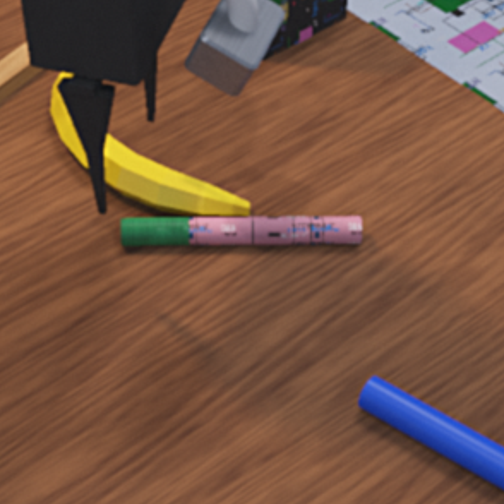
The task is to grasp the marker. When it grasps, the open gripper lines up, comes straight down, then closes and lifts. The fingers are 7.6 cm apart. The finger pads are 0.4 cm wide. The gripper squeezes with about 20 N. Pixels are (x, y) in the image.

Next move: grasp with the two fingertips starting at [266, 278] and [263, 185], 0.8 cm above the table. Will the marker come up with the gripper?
Yes.
